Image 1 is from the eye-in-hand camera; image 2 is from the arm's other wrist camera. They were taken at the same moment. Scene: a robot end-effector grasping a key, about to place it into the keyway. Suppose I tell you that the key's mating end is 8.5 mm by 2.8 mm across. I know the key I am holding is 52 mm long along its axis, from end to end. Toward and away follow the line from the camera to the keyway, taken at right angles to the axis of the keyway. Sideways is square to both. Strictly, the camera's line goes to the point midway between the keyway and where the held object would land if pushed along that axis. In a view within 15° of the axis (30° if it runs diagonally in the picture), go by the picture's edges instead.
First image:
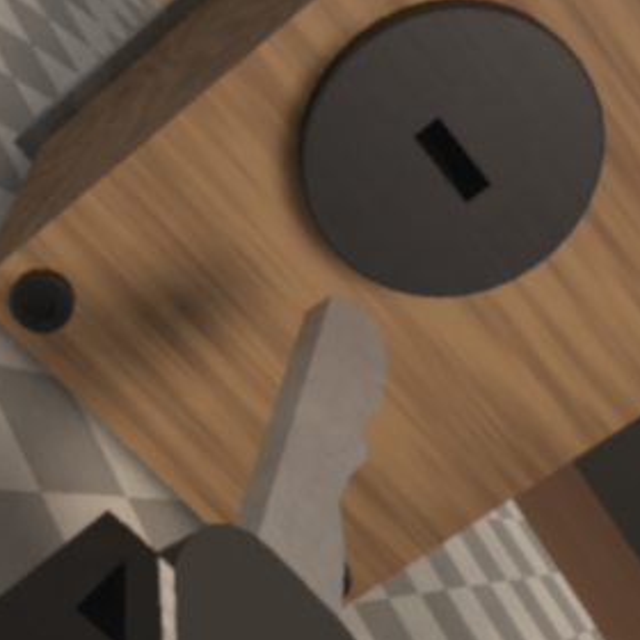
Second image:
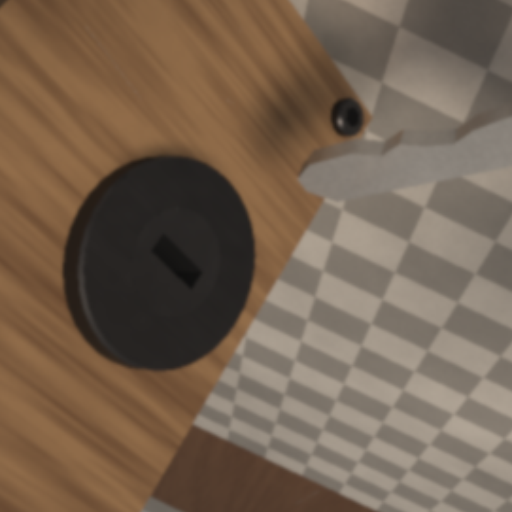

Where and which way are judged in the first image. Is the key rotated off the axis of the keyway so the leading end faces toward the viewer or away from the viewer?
toward

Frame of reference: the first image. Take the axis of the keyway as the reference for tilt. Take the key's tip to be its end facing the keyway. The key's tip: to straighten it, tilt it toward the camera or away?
Away, by 2°.

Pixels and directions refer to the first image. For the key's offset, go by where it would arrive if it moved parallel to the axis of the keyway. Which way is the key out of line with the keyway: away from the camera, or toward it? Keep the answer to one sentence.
It is out of line away from the camera.

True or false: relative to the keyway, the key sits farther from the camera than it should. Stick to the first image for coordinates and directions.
True

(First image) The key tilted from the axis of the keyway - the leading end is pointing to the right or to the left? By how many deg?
15° right

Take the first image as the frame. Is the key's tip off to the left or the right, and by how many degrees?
The right, 15°
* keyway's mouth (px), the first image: [452, 160]
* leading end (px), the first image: [355, 320]
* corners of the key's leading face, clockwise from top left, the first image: [333, 317], [358, 302], [376, 323], [351, 338]
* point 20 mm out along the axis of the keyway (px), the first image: [496, 236]
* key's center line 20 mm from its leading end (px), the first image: [316, 465]
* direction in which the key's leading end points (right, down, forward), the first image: [0.23, -0.54, 0.81]
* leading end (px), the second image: [304, 177]
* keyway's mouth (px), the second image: [177, 261]
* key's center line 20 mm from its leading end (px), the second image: [437, 149]
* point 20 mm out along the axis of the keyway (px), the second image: [284, 265]
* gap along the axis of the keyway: 15 mm
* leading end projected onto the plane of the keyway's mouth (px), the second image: [227, 180]
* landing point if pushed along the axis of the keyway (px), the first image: [339, 254]
